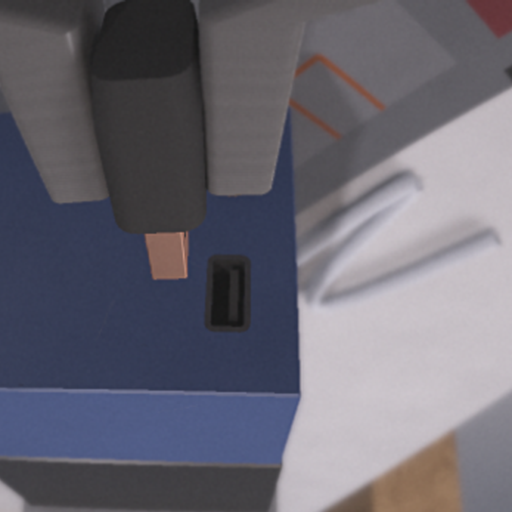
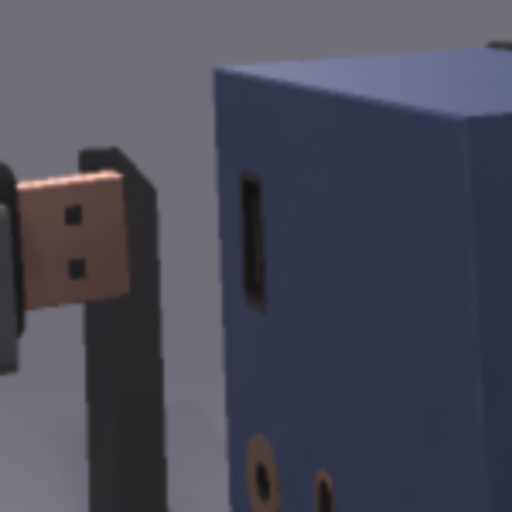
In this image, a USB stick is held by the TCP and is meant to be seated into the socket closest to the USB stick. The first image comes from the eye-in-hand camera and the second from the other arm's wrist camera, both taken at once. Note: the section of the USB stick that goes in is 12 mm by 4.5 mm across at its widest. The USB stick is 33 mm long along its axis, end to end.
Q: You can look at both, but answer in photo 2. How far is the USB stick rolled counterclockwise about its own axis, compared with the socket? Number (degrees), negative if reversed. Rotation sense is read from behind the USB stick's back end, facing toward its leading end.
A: 2.4

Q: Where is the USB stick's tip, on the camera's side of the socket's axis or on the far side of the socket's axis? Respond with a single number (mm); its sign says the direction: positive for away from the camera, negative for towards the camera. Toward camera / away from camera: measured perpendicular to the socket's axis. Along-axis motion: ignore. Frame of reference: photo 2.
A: -8.1

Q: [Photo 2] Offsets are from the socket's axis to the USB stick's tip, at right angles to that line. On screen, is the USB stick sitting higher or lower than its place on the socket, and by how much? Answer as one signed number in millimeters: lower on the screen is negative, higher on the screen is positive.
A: +2.1 mm

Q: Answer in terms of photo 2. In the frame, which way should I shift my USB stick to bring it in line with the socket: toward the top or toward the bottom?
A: bottom

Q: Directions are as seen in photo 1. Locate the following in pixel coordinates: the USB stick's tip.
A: (171, 243)

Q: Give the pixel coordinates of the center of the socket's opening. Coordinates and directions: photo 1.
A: (228, 292)

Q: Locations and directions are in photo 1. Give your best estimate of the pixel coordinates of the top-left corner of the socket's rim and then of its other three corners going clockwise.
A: (213, 259), (245, 260), (244, 327), (210, 326)

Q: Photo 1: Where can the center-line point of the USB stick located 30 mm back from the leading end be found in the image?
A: (148, 56)

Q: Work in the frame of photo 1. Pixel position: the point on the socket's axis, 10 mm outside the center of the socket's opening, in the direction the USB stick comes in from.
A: (228, 255)

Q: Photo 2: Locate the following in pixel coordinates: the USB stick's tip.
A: (121, 232)

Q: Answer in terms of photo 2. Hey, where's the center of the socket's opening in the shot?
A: (252, 240)

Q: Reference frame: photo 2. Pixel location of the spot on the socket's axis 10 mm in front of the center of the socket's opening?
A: (166, 249)

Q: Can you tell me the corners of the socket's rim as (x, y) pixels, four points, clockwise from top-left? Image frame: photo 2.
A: (242, 177), (259, 183), (264, 304), (246, 296)

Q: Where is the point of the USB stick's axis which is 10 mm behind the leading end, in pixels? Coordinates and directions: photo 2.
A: (28, 245)

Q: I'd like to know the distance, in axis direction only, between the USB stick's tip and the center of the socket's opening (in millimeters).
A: 17.3 mm

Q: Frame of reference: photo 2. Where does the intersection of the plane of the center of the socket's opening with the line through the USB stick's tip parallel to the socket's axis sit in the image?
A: (277, 216)

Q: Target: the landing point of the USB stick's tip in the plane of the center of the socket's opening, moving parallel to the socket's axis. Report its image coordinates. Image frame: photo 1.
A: (179, 309)
